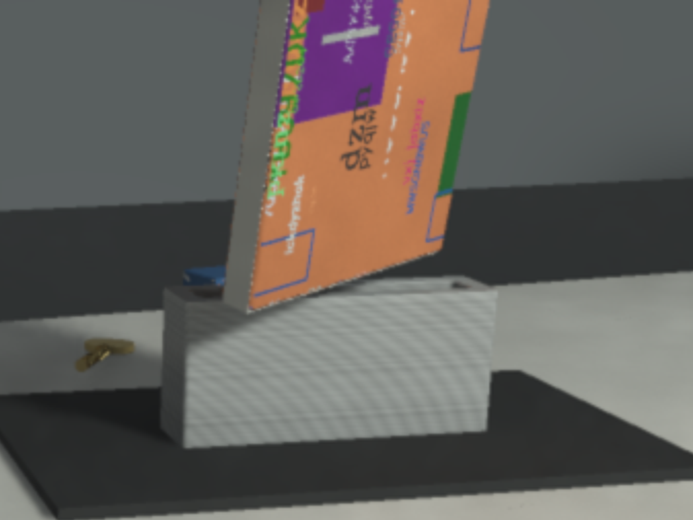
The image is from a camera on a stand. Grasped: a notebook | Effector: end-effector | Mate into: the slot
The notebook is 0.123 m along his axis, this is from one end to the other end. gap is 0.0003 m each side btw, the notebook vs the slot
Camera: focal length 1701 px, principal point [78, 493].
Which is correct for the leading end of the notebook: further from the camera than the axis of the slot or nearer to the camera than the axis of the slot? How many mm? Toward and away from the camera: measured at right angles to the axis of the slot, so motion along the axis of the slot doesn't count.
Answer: Hard to tell from this view: probably between 16.0 mm nearer and 4.0 mm nearer. A closer look or another angle would help.

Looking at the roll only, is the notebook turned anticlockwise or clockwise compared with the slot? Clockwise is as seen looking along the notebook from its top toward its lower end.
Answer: Anticlockwise

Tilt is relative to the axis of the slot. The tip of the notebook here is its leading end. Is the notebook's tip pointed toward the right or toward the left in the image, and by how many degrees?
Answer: Toward the left, 6°

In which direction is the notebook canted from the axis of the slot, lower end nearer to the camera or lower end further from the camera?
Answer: Further

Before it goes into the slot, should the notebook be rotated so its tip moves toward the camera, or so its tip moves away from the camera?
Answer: It should be rotated so its tip moves toward the camera.

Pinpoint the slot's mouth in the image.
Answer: [331, 288]

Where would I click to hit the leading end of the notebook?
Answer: [336, 275]

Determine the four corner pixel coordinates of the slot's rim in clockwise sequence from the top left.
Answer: [187, 289], [454, 280], [472, 287], [200, 297]

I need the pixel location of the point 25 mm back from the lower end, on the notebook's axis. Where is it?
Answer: [352, 173]

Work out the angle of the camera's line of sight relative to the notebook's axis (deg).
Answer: 68°

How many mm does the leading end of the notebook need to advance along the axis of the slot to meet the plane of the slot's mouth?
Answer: 5.9 mm

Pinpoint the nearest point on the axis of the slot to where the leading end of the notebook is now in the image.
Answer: [332, 264]

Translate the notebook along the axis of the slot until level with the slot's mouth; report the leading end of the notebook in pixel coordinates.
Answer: [334, 300]
